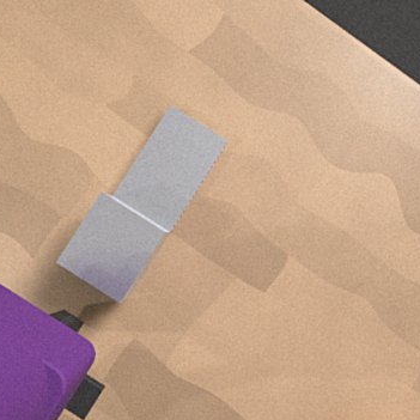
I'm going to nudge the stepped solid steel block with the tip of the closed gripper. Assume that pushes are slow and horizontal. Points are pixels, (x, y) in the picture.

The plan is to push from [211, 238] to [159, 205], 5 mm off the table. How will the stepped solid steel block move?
It slides, and turns counterclockwise by about 20° (seen from above).
